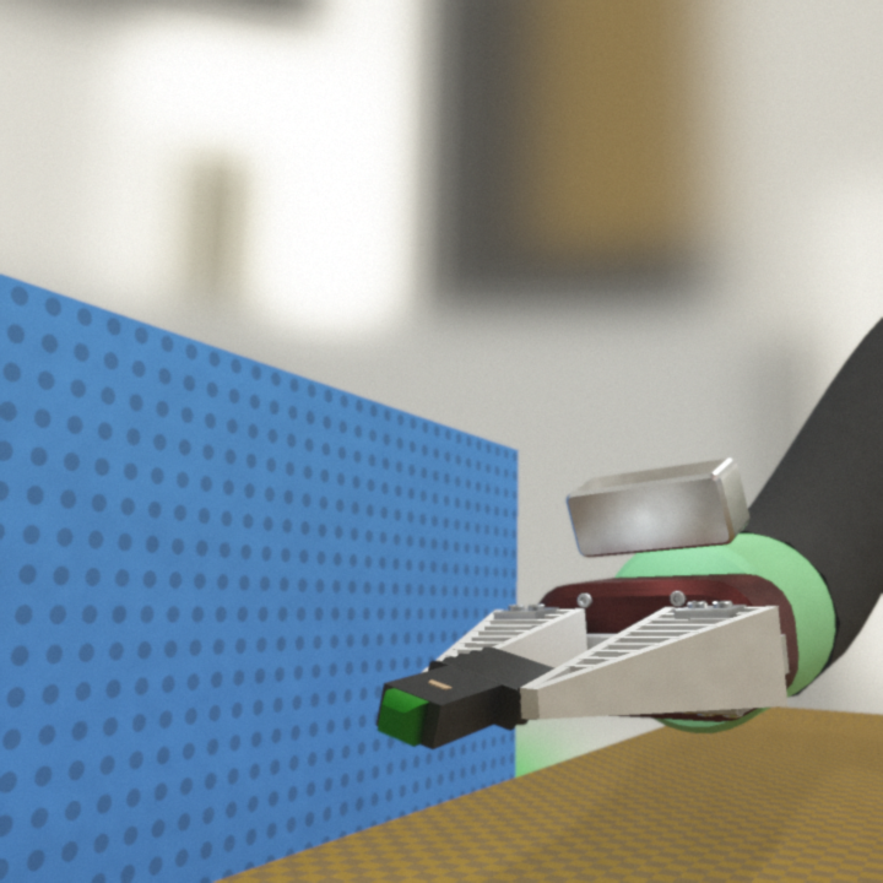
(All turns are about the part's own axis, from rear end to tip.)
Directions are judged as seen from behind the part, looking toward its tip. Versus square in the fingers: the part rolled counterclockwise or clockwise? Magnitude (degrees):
17° counterclockwise
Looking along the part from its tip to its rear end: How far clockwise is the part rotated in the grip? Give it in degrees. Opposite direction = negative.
17
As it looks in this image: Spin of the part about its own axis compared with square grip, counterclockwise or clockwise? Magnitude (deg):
17° clockwise
